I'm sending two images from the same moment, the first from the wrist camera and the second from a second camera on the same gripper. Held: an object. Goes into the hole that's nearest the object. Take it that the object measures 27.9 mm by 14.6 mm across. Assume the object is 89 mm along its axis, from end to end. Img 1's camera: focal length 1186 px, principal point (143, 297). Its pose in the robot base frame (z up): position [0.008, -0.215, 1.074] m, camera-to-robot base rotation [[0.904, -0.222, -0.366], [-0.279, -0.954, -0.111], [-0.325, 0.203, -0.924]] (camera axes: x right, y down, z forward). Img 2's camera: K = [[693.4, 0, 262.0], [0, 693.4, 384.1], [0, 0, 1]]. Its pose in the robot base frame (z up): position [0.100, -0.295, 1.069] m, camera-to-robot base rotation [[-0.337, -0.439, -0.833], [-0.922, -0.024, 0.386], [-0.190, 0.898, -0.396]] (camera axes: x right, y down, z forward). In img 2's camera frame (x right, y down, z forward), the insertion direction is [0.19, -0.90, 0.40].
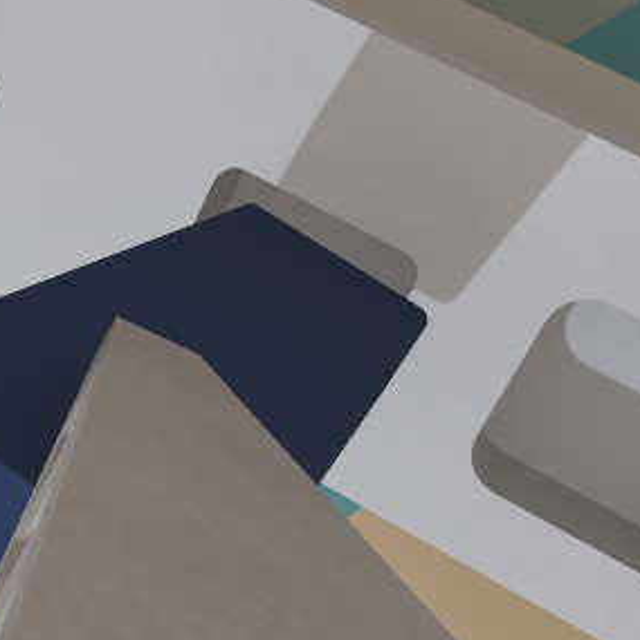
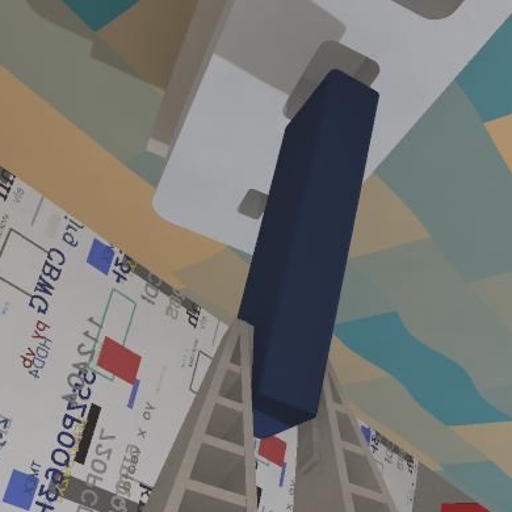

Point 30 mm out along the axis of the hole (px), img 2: (311, 174)
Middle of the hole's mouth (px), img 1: (294, 266)
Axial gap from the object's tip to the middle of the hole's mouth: 12.5 mm

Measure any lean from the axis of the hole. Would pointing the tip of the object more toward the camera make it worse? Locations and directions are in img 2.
Yes

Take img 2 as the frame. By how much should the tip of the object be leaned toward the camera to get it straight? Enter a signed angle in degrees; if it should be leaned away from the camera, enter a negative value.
-2°
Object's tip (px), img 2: (330, 113)
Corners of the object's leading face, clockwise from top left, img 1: (246, 197), (433, 315), (372, 407), (192, 290)

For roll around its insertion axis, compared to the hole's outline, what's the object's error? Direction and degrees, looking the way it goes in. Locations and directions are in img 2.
Clockwise 4°
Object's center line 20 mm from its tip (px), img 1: (268, 334)
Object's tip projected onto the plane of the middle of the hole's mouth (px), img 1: (326, 283)
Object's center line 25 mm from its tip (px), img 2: (313, 188)
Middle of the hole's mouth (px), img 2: (328, 91)
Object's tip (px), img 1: (309, 302)
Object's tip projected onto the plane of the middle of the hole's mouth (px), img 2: (336, 79)

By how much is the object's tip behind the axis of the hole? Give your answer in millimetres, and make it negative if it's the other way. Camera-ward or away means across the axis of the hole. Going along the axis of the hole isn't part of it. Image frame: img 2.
-4.8

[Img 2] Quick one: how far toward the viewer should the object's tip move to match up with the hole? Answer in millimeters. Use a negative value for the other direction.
-4.8
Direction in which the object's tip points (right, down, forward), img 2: [0.21, -0.91, 0.36]
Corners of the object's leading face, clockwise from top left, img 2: (333, 65), (382, 93), (327, 153), (283, 130)

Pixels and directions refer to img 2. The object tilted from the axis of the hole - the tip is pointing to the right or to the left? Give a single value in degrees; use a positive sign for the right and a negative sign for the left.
1

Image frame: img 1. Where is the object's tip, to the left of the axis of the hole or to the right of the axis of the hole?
Right

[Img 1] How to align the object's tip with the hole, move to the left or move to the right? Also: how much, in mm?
Left, 4.5 mm
